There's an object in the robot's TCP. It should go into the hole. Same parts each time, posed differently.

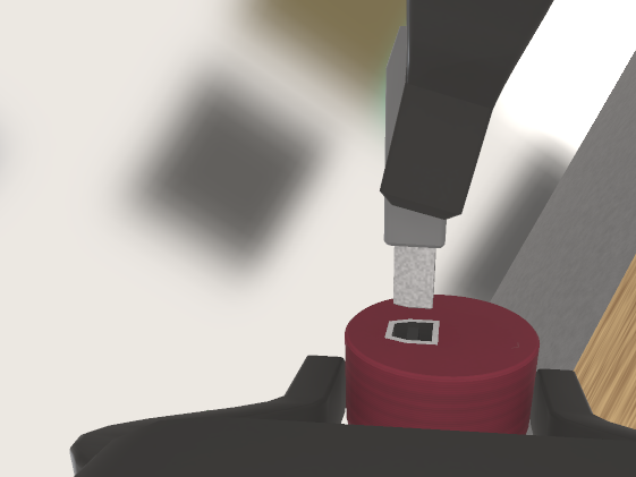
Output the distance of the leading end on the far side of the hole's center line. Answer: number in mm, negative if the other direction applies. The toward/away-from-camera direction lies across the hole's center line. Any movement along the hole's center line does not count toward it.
0.0

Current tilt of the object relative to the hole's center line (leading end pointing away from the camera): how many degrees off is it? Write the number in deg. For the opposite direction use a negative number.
0
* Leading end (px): [413, 300]

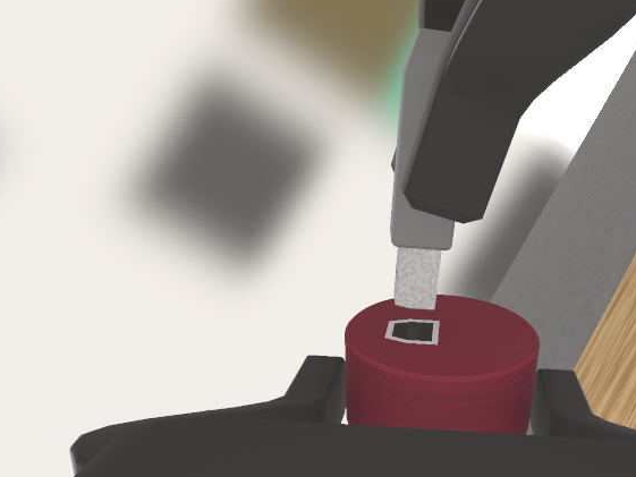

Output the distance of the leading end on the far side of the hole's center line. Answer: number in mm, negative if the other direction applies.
0.1

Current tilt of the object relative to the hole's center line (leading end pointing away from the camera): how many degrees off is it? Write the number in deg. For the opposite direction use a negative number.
0
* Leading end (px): [413, 300]

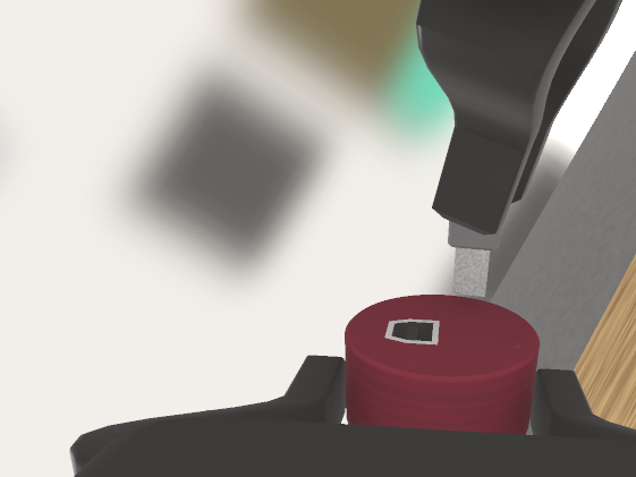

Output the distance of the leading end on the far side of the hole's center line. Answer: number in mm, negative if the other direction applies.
20.6

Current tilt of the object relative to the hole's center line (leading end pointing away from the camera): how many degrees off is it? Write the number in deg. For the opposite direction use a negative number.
8
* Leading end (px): [469, 287]

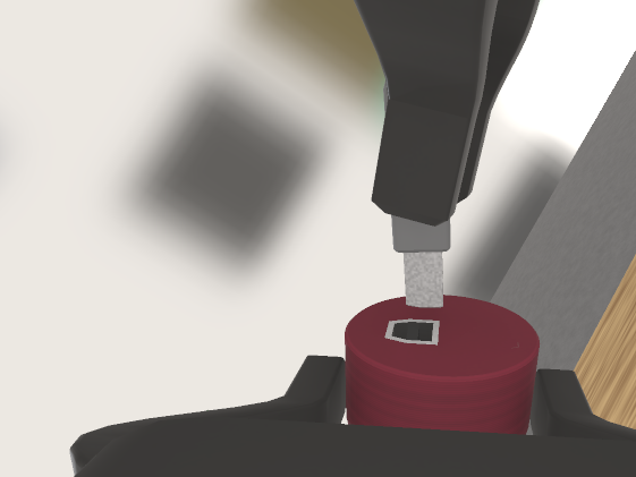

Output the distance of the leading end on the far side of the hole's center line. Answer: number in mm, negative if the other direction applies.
6.4

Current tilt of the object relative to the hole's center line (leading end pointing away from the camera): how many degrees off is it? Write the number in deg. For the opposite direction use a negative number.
3
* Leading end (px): [425, 299]

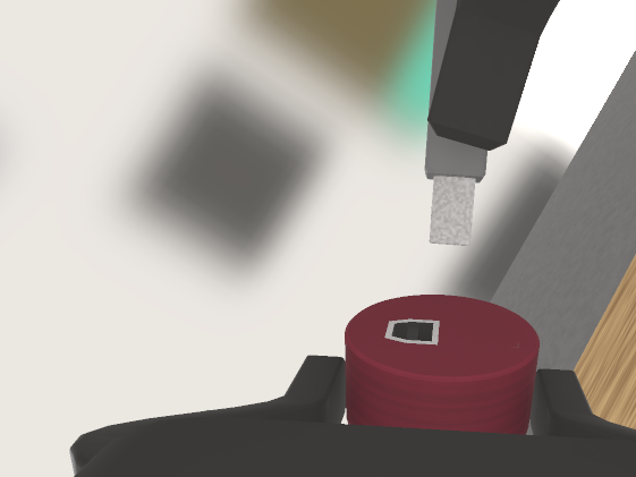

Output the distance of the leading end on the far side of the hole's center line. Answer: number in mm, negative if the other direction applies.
0.8

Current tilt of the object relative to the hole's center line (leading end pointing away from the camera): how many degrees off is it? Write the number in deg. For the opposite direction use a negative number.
-17
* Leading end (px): [449, 244]
